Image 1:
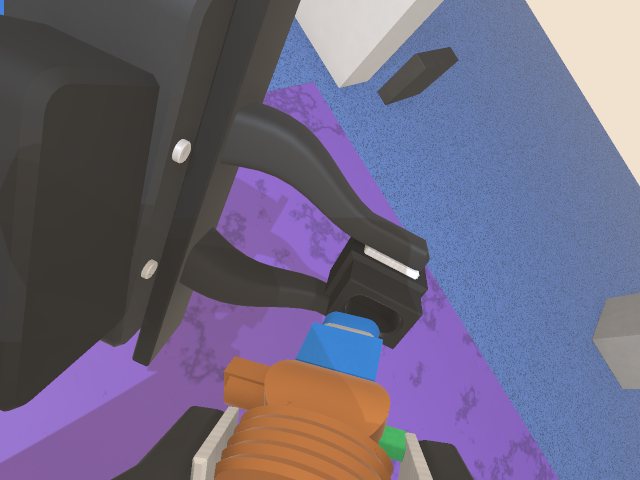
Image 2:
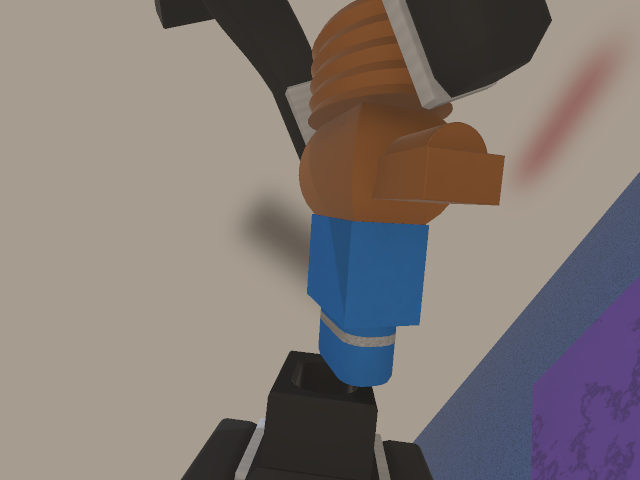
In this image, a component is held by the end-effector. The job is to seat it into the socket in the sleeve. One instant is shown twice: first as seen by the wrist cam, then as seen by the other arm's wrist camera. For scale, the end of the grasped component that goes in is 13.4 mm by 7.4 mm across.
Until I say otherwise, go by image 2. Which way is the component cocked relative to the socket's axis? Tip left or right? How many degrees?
2° right

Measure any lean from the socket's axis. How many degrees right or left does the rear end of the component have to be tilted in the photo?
2° right.

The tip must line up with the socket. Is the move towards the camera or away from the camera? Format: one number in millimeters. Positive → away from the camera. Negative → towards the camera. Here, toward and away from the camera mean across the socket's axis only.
+3.5

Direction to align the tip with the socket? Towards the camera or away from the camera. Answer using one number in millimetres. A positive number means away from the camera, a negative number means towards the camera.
+3.5

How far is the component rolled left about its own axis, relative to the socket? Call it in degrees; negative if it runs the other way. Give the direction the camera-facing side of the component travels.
-21

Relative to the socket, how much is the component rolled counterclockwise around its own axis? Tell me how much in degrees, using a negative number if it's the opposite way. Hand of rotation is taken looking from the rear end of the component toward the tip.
+21

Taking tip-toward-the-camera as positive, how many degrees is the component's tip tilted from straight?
-7 degrees

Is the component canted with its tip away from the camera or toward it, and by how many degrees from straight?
Tip away from the camera, 7°

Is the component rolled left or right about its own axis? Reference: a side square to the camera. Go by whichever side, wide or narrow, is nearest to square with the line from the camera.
Right

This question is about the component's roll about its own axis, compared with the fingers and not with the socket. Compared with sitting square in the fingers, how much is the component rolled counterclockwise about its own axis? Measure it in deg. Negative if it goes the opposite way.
-1
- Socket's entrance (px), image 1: (372, 316)
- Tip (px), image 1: (351, 327)
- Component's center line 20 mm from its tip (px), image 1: (331, 388)
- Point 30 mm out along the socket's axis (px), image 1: (364, 428)
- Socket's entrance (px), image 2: (325, 372)
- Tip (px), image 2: (352, 363)
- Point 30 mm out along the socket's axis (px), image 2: (346, 173)
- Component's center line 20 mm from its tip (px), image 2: (363, 219)
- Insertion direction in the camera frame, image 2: [-0.11, 0.99, -0.02]
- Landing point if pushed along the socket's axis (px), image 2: (349, 384)
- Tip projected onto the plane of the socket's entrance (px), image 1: (352, 319)

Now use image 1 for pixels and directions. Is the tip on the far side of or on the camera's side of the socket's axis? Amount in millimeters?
1.7 mm to the far side
